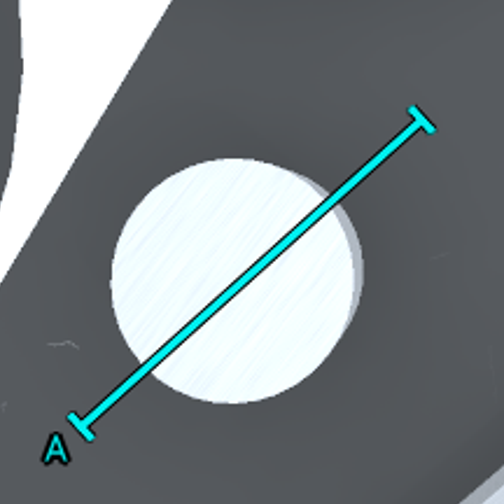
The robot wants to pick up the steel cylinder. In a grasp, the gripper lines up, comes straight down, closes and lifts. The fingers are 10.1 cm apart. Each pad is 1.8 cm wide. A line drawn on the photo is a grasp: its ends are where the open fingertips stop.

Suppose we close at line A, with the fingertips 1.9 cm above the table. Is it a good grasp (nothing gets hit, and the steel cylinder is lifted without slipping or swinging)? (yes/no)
yes
